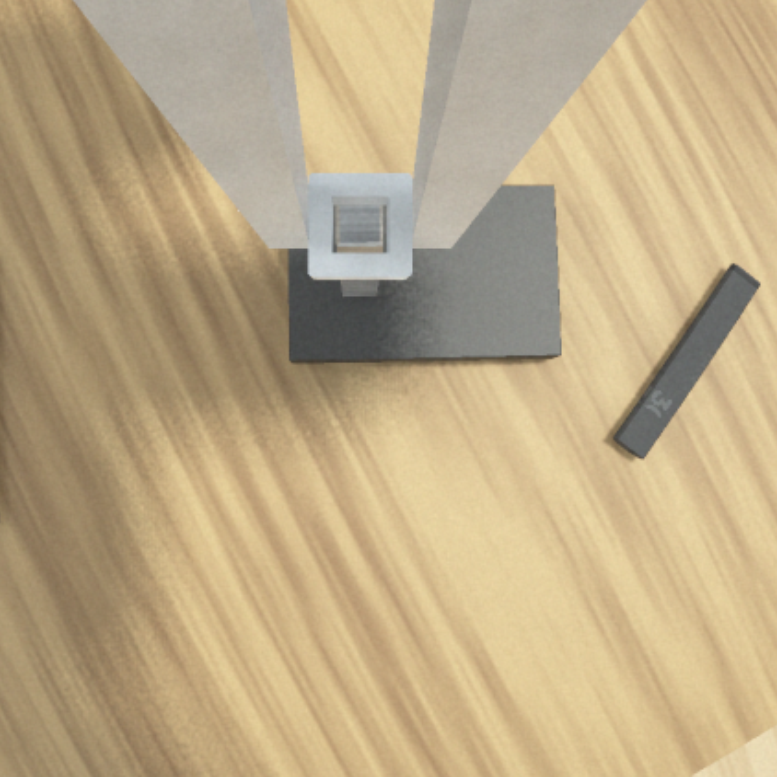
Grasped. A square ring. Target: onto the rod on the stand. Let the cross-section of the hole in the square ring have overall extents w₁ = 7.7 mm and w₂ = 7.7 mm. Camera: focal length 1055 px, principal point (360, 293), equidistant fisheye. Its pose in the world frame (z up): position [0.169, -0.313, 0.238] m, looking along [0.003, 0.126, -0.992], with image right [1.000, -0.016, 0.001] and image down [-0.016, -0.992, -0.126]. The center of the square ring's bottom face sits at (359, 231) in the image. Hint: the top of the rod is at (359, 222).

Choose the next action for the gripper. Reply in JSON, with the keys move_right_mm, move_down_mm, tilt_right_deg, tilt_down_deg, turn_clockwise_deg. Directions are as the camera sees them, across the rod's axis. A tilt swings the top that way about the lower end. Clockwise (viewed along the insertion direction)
{"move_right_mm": 0.0, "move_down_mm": -2.8, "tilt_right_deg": 0, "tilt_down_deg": -6, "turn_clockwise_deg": -1}

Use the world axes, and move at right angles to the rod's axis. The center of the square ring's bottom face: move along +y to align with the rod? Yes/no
Yes

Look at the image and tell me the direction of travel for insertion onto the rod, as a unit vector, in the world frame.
[0.00, 0.00, -1.00]

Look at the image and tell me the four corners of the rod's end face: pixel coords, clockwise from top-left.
(339, 203), (379, 202), (380, 242), (339, 243)

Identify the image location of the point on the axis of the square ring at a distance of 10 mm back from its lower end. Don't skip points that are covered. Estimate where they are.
(360, 225)

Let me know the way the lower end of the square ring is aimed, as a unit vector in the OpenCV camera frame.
[0.00, 0.02, 1.00]

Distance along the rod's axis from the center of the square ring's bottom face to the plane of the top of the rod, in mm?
Unclear when looking along the axis: probably 5 to 22 mm. A side view would help.

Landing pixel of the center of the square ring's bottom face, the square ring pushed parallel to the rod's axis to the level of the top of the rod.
(359, 241)
